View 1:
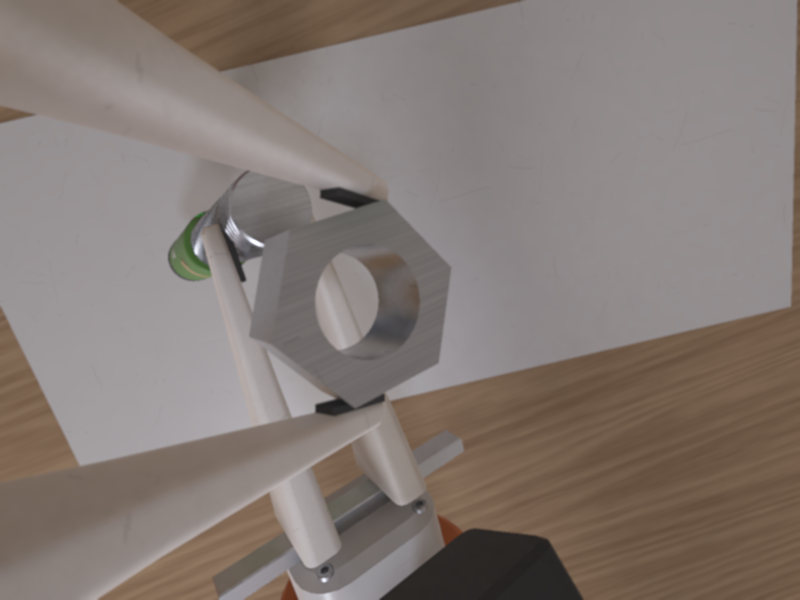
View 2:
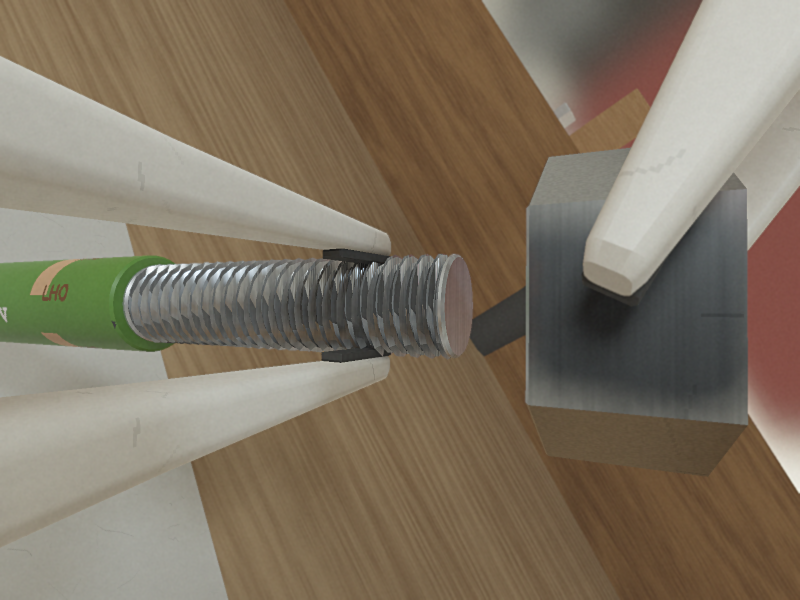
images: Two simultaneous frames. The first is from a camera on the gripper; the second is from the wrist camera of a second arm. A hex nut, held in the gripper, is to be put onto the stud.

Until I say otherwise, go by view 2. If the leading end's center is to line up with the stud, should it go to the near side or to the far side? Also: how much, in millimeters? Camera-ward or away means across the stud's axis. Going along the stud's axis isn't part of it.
23.2 mm to the far side

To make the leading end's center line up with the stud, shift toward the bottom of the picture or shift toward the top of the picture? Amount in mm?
0.2 mm down

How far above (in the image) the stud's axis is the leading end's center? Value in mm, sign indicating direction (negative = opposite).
0.2
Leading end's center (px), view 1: (334, 301)
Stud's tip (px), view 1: (272, 206)
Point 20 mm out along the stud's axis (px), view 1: (299, 189)
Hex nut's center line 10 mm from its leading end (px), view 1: (354, 301)
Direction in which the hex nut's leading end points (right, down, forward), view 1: [-0.49, 0.00, 0.87]
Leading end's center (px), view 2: (545, 305)
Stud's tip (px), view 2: (460, 306)
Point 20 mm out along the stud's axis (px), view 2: (575, 307)
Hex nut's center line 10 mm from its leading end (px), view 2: (635, 306)
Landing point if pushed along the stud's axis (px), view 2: (412, 304)
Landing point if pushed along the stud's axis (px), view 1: (306, 300)

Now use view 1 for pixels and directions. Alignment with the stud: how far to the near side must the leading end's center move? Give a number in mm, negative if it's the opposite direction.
1.3

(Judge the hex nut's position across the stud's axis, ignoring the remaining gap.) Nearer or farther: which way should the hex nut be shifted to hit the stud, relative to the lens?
Nearer
